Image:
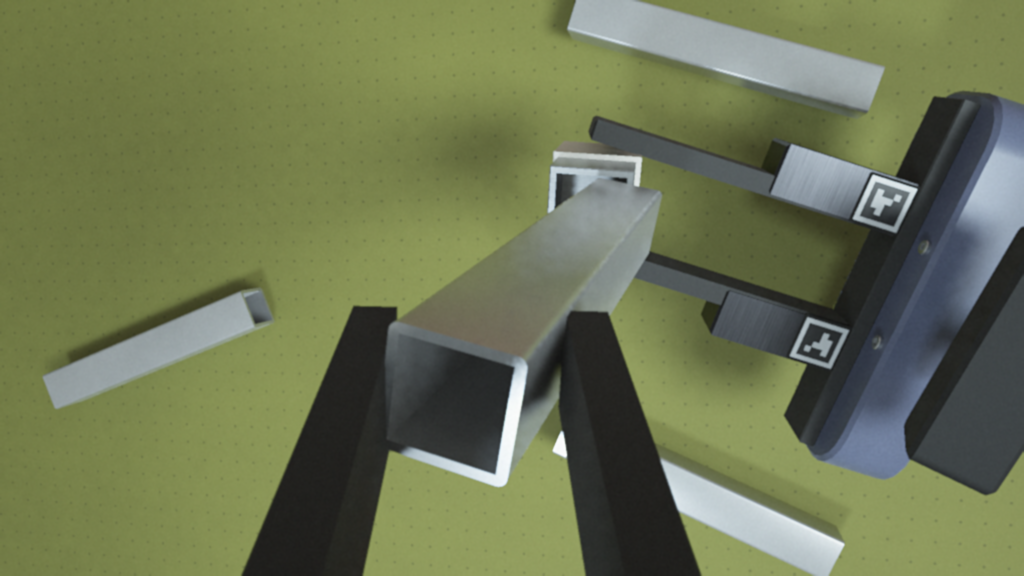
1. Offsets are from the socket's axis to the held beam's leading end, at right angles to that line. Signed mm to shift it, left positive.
10 mm
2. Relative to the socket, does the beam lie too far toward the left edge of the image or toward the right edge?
It lies too far toward the right edge.
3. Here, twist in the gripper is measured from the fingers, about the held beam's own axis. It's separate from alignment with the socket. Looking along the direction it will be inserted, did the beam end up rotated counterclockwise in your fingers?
No
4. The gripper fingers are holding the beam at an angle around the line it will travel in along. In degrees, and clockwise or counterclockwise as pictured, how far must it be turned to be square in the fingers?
7 degrees, counterclockwise
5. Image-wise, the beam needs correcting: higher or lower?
Higher
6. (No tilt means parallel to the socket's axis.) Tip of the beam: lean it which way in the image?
Left
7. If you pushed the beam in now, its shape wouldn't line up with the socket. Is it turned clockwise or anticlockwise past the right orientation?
It's turned clockwise past it.
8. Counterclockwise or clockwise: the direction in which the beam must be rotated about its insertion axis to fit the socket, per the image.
counterclockwise
